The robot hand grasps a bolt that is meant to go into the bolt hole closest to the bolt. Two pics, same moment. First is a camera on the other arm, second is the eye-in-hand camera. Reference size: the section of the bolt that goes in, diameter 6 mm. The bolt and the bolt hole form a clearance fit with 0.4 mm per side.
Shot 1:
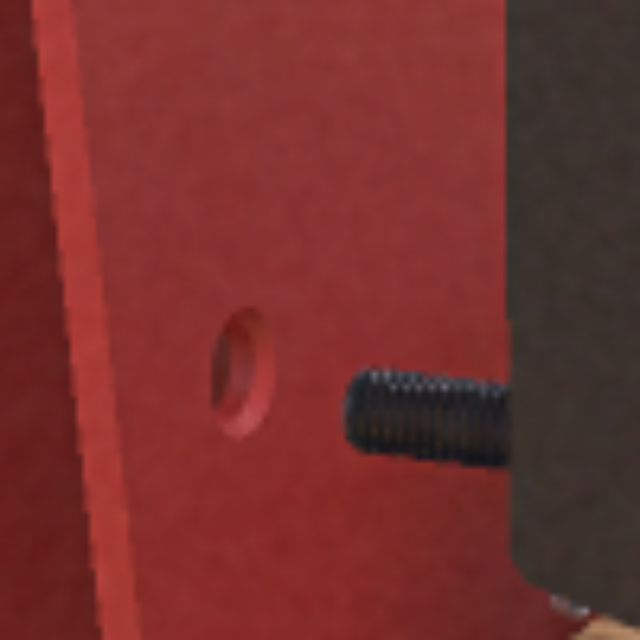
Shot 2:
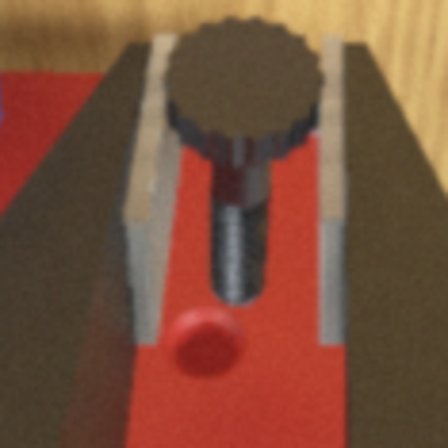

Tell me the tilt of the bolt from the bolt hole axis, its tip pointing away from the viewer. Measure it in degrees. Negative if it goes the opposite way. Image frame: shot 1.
+3

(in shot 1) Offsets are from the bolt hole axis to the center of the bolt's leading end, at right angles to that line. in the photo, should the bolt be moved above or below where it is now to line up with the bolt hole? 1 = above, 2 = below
1

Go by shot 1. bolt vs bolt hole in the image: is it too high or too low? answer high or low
low

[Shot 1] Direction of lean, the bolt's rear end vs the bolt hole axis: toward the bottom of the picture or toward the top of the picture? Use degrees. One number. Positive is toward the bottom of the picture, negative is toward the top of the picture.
+1

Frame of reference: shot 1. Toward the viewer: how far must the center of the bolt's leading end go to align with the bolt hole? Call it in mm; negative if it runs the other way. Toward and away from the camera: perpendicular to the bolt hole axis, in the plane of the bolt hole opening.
-3.5

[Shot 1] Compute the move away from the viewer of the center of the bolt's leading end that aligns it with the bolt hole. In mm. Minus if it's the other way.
+3.5
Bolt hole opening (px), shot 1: (243, 372)
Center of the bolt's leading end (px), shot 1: (363, 409)
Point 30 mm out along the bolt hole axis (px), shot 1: (638, 409)
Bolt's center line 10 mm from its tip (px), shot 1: (492, 425)
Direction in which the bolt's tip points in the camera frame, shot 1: [-0.87, -0.09, 0.49]
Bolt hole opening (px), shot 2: (205, 343)
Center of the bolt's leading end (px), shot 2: (237, 283)
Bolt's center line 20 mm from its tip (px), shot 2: (241, 165)
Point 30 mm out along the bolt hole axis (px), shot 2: (188, 175)
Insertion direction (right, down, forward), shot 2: [0.00, 0.63, 0.77]
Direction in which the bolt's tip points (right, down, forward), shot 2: [-0.06, 0.63, 0.77]
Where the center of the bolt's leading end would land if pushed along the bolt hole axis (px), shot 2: (241, 342)
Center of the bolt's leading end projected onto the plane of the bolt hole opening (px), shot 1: (215, 394)
